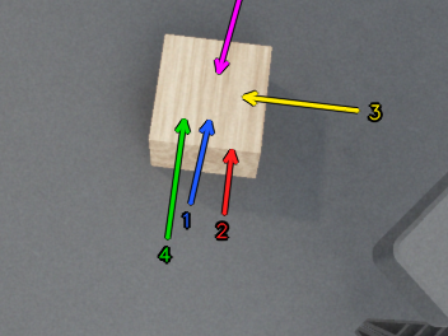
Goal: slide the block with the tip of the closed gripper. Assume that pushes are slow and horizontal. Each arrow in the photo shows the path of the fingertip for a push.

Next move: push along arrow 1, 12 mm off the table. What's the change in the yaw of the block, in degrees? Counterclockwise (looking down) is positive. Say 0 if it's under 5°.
0
